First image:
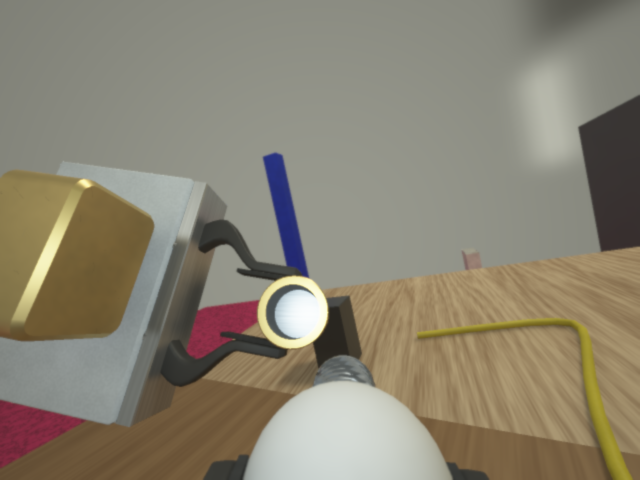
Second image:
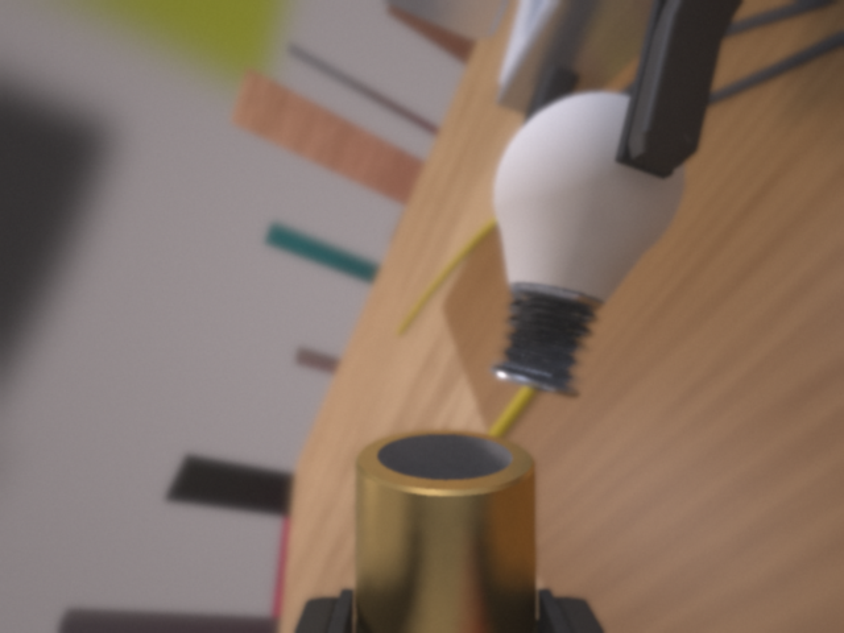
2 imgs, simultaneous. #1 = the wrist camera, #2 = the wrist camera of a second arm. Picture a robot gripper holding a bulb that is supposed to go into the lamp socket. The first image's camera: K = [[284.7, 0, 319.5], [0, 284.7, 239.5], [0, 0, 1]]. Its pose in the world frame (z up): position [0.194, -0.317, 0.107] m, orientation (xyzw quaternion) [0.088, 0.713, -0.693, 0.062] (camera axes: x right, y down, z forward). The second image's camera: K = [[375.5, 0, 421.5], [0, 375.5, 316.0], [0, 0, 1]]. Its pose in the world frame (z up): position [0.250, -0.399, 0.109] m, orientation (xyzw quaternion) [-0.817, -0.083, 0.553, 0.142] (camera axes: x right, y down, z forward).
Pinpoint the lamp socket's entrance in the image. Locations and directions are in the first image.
(292, 311)

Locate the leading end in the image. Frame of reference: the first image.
(343, 384)

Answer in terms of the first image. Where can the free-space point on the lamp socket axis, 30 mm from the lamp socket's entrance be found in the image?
(275, 304)

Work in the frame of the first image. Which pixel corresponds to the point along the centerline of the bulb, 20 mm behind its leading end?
(344, 429)

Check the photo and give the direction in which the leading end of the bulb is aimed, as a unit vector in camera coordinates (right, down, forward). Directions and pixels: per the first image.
[0.07, 0.04, 1.00]

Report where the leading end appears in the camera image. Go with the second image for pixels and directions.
(532, 384)

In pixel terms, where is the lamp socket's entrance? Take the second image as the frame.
(443, 452)

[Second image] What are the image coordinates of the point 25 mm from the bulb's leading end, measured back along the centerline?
(565, 252)

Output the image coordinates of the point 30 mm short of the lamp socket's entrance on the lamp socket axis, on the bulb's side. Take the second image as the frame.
(443, 225)

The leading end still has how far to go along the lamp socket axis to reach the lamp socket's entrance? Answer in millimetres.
6 mm

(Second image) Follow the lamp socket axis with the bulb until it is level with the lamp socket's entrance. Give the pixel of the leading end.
(532, 417)

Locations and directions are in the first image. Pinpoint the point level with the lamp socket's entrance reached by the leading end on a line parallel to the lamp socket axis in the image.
(342, 380)

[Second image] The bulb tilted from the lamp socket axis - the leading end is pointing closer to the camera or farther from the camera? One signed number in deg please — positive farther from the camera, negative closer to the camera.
-3

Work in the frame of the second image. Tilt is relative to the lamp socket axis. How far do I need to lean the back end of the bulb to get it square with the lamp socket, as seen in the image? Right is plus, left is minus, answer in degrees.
-14°

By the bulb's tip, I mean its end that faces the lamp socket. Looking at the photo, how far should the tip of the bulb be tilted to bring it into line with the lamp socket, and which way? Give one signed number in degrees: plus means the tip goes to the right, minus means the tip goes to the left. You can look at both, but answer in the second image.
14°

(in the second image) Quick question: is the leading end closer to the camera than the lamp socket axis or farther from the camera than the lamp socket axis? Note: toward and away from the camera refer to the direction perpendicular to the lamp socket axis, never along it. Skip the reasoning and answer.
farther

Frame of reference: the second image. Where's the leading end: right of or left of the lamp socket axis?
right

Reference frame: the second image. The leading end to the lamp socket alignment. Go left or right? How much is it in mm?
13 mm left

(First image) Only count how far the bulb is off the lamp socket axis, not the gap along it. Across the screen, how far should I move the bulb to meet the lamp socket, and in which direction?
16 mm to the left

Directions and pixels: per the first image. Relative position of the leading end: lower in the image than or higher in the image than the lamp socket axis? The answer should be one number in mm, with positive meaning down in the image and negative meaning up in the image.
20

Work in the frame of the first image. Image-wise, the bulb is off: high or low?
Low
